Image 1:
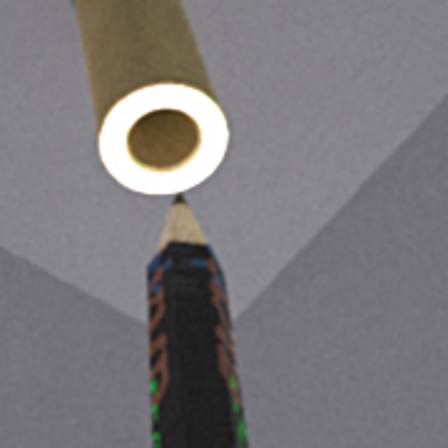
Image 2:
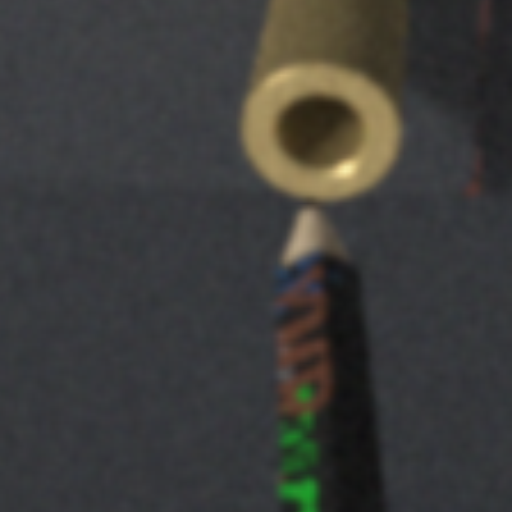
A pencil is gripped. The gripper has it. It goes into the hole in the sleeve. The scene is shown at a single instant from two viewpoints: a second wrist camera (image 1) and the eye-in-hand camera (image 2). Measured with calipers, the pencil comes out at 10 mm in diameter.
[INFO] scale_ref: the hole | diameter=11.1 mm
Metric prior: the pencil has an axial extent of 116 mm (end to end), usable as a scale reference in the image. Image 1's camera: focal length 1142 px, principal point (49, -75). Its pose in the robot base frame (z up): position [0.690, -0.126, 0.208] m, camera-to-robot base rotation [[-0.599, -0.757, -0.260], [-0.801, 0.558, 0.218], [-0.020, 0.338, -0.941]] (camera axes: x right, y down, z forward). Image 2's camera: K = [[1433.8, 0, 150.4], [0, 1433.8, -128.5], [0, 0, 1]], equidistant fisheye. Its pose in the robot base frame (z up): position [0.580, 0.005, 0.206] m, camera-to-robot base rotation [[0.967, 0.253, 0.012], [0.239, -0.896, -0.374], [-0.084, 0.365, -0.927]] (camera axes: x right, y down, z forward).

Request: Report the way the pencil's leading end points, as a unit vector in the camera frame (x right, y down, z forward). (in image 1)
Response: [0.06, -0.34, 0.94]
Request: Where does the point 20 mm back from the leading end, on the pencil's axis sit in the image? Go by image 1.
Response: (186, 286)
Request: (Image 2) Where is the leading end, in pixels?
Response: (311, 199)
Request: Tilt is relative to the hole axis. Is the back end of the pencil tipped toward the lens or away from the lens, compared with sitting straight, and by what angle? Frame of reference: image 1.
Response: Toward the lens, 5°
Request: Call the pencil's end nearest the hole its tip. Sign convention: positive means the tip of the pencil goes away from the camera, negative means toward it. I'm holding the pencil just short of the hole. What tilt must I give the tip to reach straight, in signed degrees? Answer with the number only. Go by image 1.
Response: -5
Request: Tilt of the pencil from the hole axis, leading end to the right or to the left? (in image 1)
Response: right
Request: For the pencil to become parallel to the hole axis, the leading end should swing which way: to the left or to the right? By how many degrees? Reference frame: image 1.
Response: 6° left
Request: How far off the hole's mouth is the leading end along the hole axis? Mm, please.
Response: 14 mm
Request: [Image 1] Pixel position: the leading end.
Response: (178, 195)
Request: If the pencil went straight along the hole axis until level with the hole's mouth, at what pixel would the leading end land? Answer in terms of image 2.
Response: (320, 136)
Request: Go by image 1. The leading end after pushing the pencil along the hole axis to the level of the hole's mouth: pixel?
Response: (164, 140)
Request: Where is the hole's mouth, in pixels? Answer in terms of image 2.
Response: (320, 135)
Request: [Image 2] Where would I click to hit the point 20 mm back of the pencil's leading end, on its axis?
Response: (319, 304)
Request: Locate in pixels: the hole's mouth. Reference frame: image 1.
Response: (163, 140)
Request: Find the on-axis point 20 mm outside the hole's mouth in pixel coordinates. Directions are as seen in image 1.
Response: (186, 224)
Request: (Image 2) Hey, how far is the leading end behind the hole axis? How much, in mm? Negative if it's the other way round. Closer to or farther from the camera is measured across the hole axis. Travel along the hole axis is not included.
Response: 0
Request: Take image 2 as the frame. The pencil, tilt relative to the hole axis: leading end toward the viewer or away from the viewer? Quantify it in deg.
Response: 2° away
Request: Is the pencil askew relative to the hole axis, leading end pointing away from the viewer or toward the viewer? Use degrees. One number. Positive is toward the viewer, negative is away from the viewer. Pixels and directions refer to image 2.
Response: -2
